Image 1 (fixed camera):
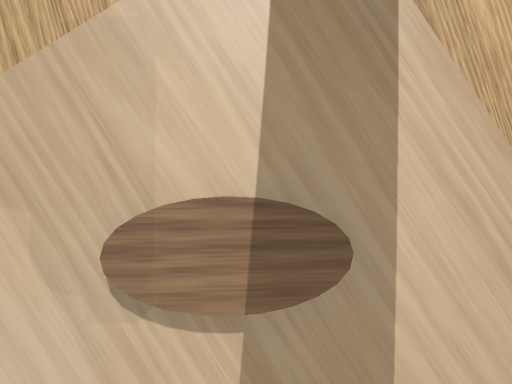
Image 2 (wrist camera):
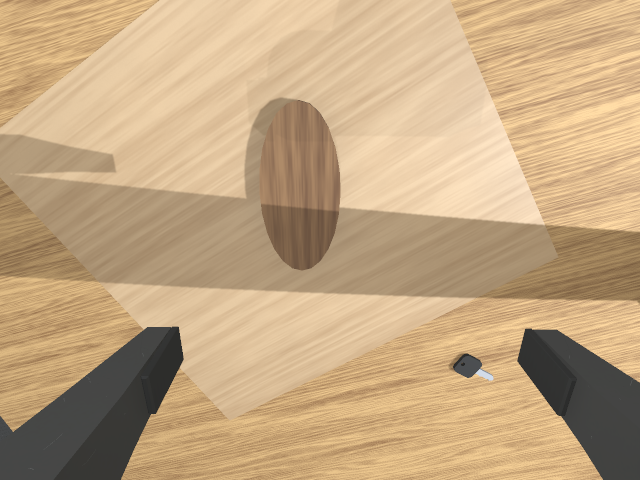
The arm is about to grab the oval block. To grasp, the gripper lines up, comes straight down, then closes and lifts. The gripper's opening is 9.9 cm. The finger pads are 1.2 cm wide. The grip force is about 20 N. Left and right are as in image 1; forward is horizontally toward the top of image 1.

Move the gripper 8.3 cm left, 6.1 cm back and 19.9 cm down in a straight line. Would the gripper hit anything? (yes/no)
yes
